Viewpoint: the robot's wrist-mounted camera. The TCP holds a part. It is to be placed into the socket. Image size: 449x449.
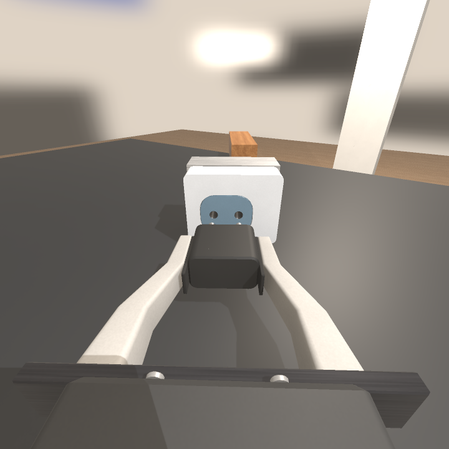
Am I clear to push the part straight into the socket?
Yes. It's lined up and straight, so guide it straight in.
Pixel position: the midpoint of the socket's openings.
[226, 215]
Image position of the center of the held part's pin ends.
[225, 224]
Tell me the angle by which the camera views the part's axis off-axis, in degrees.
30
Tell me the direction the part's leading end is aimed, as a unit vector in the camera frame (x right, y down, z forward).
[0.02, -0.49, 0.87]
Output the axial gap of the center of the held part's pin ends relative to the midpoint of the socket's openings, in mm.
15
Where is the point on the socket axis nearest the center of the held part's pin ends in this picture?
[225, 224]
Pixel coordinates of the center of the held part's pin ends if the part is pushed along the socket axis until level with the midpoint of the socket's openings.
[225, 215]
